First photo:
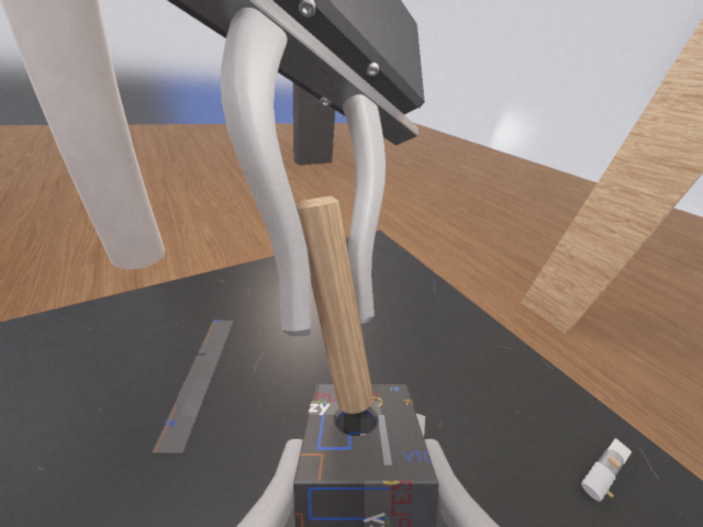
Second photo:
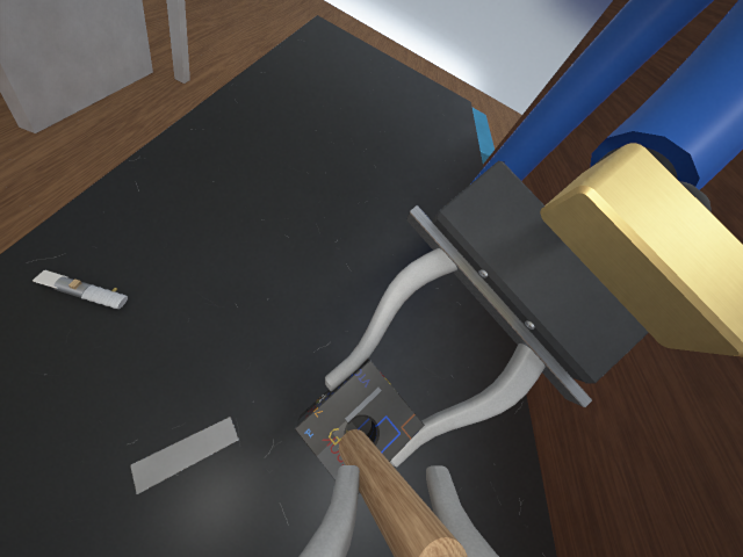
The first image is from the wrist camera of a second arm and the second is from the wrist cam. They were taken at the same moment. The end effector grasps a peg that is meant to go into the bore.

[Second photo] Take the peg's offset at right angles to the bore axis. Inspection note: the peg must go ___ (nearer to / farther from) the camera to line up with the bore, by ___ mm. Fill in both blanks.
Nearer to, 2.2 mm
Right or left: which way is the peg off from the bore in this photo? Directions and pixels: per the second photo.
It's off to the left.
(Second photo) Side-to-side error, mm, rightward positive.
-5.5 mm
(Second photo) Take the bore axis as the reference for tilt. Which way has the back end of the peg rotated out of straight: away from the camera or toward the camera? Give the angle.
Away from the camera, 7°
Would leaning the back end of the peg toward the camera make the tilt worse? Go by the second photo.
No
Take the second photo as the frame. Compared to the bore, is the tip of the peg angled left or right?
Left.
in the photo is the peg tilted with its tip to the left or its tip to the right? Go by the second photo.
left
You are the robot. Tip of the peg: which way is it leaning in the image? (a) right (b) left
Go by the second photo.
b
